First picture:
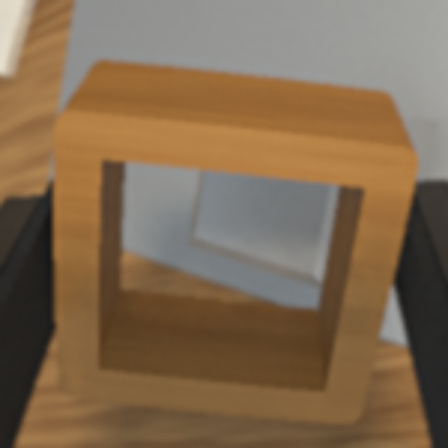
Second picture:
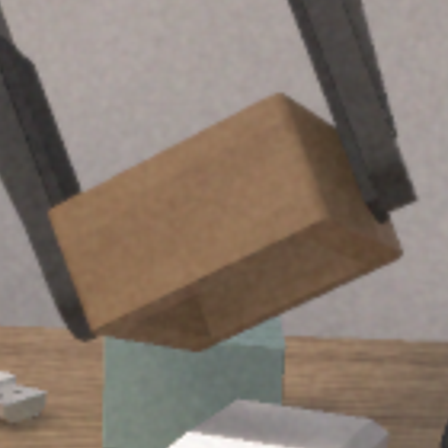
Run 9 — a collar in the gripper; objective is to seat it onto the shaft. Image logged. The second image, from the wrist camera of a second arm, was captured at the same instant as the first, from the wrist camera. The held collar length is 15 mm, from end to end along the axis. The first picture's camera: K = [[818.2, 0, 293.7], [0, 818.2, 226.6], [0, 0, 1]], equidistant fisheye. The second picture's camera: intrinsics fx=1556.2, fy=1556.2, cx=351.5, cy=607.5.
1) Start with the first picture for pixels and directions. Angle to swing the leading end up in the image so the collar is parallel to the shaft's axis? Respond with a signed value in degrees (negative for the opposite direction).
-26
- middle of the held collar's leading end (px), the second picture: (256, 293)
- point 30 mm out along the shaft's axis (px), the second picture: (299, 175)
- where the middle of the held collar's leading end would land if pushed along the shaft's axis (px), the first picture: (294, 198)
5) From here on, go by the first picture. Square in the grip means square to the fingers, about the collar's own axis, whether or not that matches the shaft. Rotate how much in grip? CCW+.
+9°
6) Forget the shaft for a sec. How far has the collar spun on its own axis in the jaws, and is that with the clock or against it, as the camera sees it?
9 degrees with the clock
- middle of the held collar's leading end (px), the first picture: (228, 211)
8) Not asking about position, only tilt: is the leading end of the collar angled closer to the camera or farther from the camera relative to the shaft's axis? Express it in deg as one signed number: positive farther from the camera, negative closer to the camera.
+24
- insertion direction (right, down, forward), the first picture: [0.45, -0.12, 0.89]
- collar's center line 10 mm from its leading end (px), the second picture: (227, 216)
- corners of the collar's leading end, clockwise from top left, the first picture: (90, 57), (397, 92), (347, 341), (85, 314)
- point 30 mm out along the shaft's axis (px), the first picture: (112, 213)
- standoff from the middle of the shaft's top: 15.7 mm
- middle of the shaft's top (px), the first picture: (263, 188)
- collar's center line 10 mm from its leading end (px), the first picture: (224, 258)
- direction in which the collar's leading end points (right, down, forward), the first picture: [-0.03, -0.47, 0.88]
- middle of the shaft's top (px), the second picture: (282, 425)
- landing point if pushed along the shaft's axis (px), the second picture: (249, 420)
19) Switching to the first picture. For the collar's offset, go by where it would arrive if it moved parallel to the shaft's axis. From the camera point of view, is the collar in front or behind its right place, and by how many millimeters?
In front, 4.1 mm
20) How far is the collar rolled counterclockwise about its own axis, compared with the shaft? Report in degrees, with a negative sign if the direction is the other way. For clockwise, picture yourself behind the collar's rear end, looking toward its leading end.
-1
